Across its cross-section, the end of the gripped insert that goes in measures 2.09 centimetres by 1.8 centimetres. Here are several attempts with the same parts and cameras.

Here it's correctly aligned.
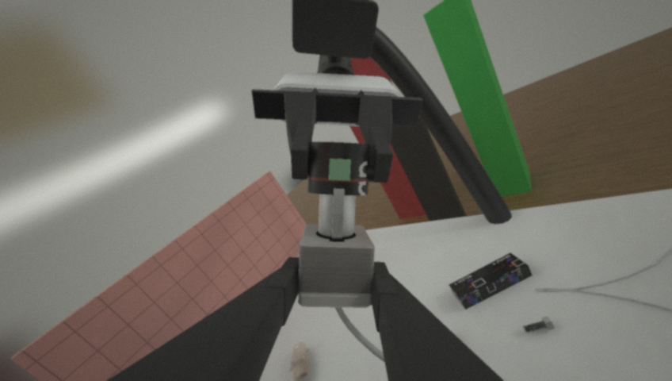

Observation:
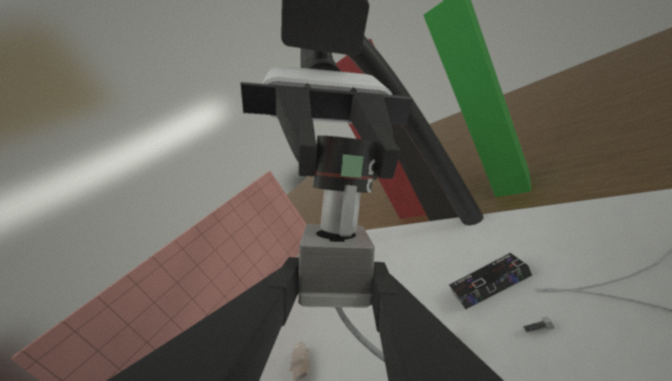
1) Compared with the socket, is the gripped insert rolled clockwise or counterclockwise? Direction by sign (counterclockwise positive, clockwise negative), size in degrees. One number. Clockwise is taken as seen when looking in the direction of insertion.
16

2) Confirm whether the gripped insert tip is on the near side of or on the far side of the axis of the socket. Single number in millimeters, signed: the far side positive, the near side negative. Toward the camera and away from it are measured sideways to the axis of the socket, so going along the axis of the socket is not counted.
-1.7

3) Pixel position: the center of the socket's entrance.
[336, 233]

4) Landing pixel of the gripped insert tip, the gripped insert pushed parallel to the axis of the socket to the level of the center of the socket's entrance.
[338, 234]
